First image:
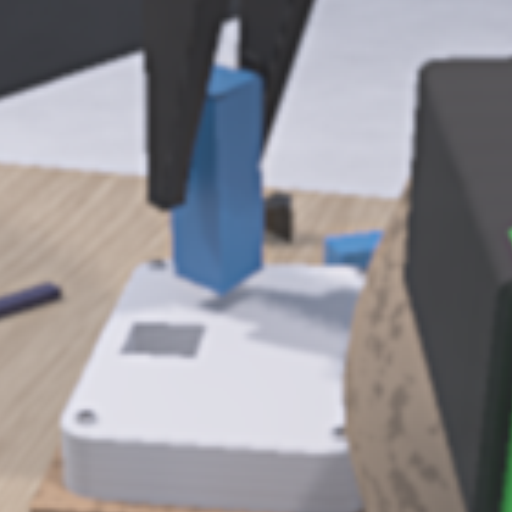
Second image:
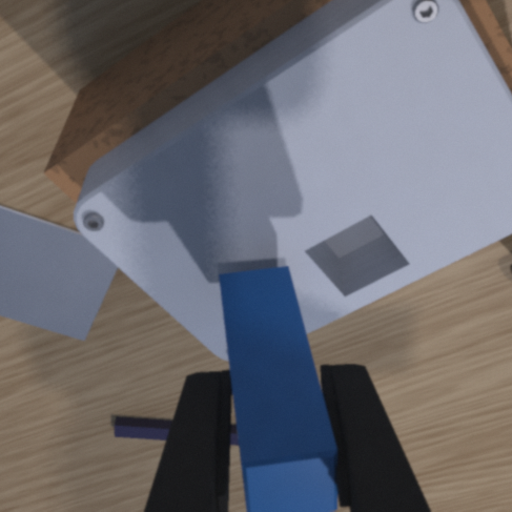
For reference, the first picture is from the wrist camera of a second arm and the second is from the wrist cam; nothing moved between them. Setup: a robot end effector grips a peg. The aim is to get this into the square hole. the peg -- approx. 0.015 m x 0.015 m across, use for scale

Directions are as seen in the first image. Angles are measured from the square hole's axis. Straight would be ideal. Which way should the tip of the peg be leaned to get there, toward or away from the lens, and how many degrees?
Toward the lens, 8.0°

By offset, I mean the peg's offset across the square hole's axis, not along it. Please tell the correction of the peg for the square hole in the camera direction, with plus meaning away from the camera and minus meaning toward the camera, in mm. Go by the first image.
-19 mm

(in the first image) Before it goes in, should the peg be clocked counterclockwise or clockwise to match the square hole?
counterclockwise

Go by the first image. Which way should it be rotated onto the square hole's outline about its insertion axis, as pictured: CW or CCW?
CCW

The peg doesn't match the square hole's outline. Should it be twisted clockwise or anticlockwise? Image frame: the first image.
anticlockwise

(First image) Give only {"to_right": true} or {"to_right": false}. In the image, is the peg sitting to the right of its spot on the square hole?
{"to_right": true}

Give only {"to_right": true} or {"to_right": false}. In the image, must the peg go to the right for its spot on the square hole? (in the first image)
{"to_right": false}

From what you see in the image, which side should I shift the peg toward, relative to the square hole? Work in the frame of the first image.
The left
